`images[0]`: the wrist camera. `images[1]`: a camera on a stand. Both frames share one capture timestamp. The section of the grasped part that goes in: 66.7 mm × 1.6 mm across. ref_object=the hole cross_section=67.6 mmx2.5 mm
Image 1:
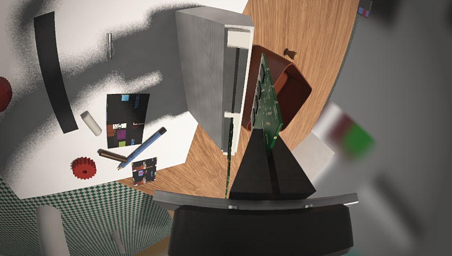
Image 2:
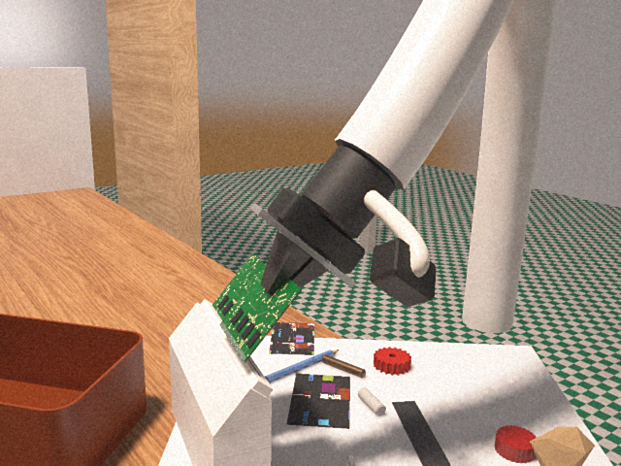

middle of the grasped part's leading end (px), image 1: (256, 89)
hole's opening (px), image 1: (235, 84)
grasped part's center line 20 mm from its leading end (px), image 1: (258, 104)
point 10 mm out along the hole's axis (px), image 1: (234, 92)
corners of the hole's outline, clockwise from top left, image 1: (236, 48), (239, 48), (233, 113), (231, 112)
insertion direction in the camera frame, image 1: [0.07, -0.76, 0.64]
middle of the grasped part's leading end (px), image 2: (231, 343)
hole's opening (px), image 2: (246, 356)
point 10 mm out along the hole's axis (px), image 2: (254, 346)
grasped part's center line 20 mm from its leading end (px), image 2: (247, 322)
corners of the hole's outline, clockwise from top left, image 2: (233, 337), (235, 339), (261, 377), (258, 375)
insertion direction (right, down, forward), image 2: [-0.61, 0.79, -0.03]
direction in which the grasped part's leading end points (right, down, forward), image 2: [-0.61, 0.79, -0.03]
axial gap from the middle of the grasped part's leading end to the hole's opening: 2.5 mm
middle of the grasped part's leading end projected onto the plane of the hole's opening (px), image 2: (229, 345)
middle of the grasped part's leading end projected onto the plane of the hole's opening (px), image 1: (256, 87)

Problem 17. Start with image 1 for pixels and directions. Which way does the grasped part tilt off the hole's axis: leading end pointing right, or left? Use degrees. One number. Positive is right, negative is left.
0.0

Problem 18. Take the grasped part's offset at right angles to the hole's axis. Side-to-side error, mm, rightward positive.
18.1 mm

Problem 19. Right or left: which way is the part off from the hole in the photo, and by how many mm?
Right, 18.1 mm

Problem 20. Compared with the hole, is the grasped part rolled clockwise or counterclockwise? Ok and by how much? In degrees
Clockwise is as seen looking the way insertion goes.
0.3° counterclockwise

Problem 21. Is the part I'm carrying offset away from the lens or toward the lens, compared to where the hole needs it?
It's offset away from the lens.

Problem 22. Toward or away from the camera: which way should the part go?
Toward the camera

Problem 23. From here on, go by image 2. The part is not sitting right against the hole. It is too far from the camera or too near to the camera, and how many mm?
Too near to the camera, by 8.9 mm.

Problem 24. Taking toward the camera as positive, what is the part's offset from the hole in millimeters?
8.9 mm
